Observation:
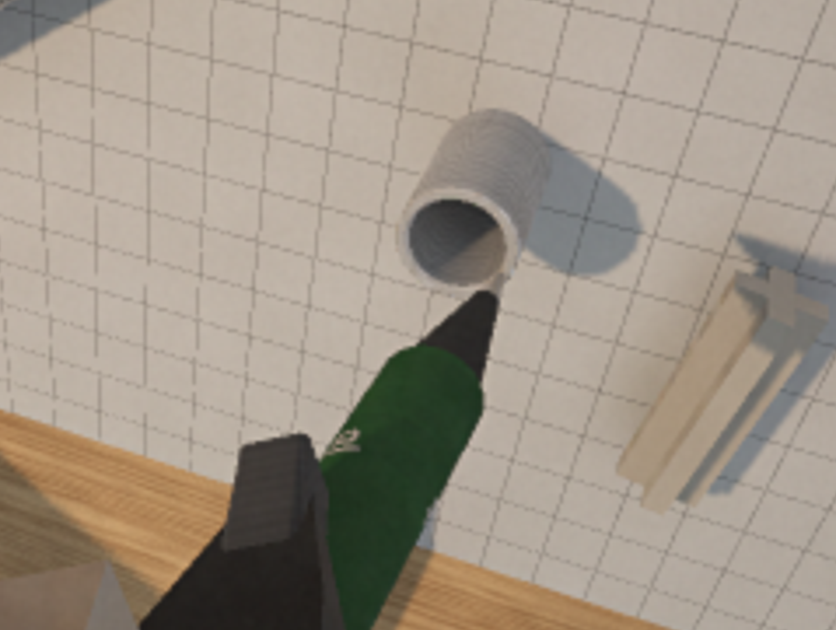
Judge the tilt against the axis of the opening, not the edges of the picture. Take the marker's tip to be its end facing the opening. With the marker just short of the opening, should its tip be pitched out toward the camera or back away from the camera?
Out toward the camera

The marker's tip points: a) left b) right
b

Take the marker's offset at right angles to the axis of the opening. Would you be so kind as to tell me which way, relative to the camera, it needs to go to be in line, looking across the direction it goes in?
Away from the camera

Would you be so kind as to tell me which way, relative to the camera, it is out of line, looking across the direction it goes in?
Toward the camera

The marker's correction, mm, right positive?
-8 mm
